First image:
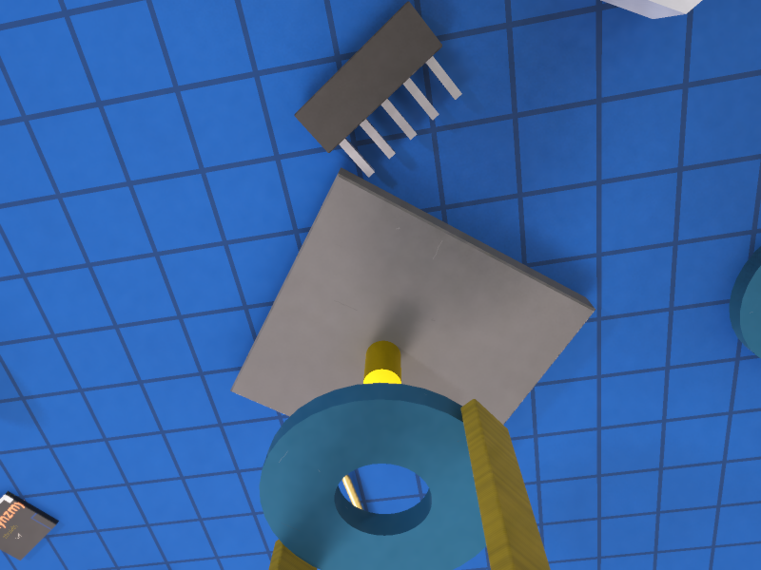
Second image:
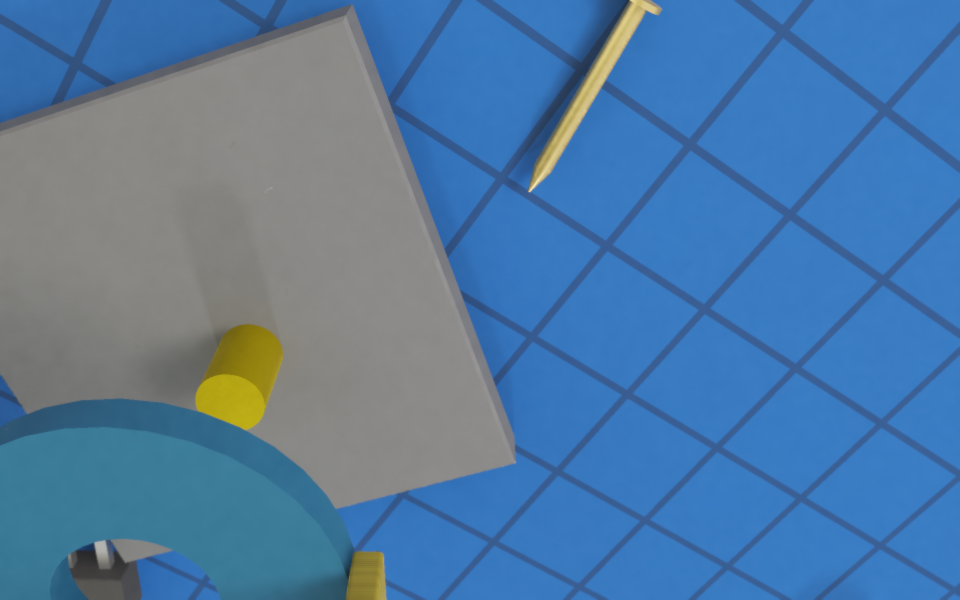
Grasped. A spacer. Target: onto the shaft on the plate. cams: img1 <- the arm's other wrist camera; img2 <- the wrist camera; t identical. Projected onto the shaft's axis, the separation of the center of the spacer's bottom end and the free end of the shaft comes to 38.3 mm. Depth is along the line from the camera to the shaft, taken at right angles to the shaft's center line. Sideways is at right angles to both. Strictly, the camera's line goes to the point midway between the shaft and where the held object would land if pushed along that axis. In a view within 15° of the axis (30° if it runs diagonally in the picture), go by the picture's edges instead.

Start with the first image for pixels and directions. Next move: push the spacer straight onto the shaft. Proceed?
Yes. It's lined up and straight, so guide it straight on.
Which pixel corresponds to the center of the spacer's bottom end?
[383, 480]
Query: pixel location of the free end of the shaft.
[382, 385]
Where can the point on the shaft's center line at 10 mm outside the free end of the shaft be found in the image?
[381, 406]
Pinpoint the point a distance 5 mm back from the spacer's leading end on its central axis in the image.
[383, 497]
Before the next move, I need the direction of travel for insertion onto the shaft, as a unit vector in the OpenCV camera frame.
[0.02, -0.41, 0.91]
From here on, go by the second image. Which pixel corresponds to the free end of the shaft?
[230, 403]
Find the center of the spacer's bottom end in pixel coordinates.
[151, 569]
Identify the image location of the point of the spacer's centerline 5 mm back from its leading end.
[139, 597]
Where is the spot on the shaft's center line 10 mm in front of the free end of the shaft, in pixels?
[215, 439]
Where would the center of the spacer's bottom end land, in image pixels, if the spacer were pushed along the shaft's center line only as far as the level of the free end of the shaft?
[221, 403]
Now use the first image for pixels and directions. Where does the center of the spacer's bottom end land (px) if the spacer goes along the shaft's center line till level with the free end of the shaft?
[386, 382]
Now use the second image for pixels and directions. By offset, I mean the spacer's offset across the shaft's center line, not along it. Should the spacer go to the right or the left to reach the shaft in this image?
The right
